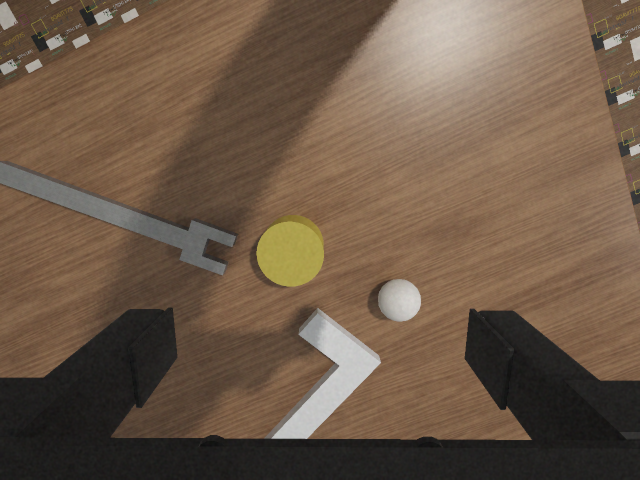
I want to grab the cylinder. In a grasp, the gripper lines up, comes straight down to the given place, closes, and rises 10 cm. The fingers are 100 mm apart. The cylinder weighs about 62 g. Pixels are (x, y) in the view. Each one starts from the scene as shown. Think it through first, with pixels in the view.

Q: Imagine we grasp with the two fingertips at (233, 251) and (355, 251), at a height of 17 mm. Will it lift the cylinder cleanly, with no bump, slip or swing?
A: Way in: clear.
The fingers overlap it by 16 mm from their tips.
Width at the pads: 52 mm
Once gripped, the pads press on it head-on.
Weight: about 62 g
Center of mass: (291, 249), 1 mm horizontally from the middle of where it's gripped
The pads can hold that.
Answer: Yes

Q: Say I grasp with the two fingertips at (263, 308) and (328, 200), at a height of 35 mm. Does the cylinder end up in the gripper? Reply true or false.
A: Way in: clear.
Between the pads: nothing. They close 3 mm short of it.
Answer: false
